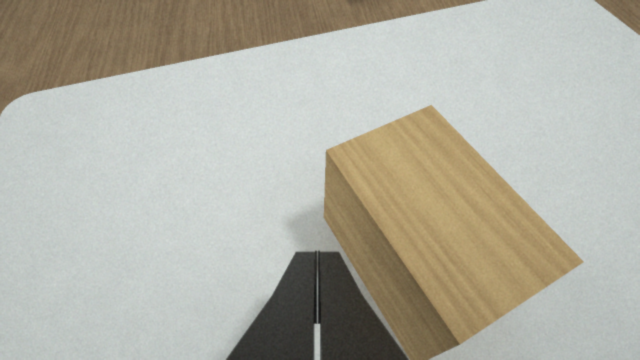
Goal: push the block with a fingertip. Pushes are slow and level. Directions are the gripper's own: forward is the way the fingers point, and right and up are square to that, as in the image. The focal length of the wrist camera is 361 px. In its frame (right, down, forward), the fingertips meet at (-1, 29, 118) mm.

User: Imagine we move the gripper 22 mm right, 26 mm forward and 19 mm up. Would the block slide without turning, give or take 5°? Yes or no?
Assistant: No

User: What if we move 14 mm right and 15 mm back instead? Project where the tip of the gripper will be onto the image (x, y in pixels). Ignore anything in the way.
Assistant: (365, 299)

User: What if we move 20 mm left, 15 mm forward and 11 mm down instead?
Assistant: (263, 269)

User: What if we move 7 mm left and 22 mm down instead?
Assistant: (296, 322)

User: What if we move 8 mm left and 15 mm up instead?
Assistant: (291, 228)

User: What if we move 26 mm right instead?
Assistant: (396, 268)

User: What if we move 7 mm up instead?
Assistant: (317, 249)

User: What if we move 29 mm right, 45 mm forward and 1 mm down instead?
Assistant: (381, 211)
